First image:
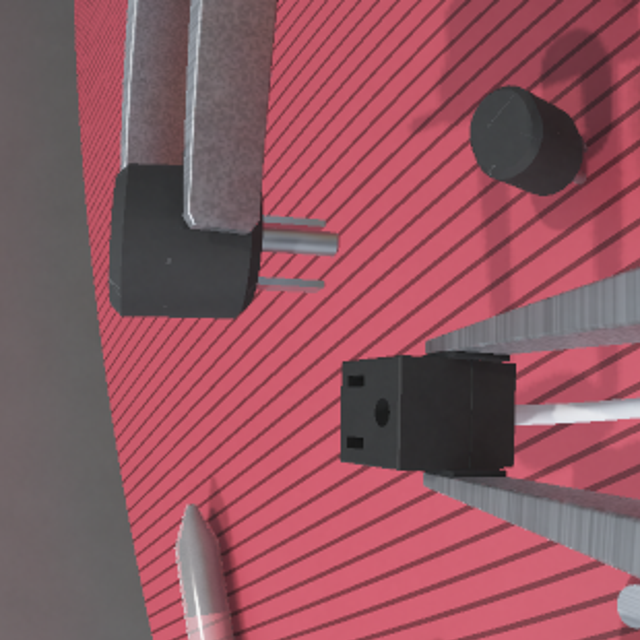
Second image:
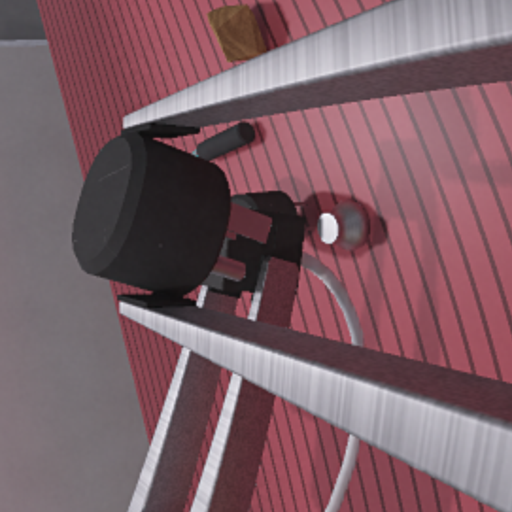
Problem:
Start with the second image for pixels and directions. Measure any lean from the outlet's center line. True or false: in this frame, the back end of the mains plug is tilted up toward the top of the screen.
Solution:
True
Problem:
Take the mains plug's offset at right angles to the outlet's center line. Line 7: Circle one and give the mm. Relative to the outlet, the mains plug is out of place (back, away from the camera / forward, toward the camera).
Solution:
Forward, toward the camera, 31.9 mm
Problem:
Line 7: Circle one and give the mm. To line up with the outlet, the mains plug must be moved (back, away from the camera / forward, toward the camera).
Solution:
Back, away from the camera, 31.9 mm
